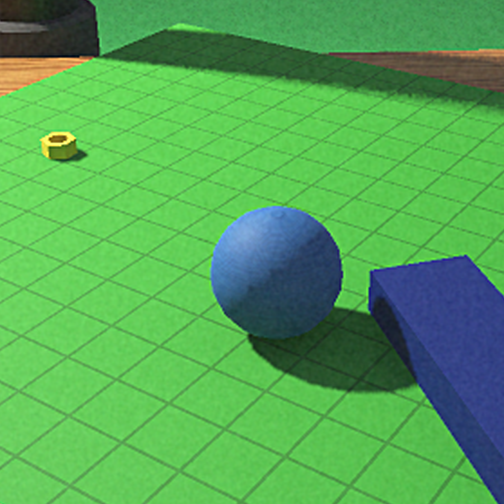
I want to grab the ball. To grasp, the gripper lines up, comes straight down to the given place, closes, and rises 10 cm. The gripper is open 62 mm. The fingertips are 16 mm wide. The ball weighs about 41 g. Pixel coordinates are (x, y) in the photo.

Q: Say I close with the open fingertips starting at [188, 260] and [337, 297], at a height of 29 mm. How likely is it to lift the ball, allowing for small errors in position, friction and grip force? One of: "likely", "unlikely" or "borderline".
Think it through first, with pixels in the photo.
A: Way in: clear.
The fingers overlap it by 21 mm from their tips.
Width at the pads: 48 mm
Once gripped, the pads press on it about 15° from head-on.
Weight: about 41 g
Center of mass: [276, 272], 12 mm horizontally from the middle of where it's gripped
The pads can hold that.
Answer: likely
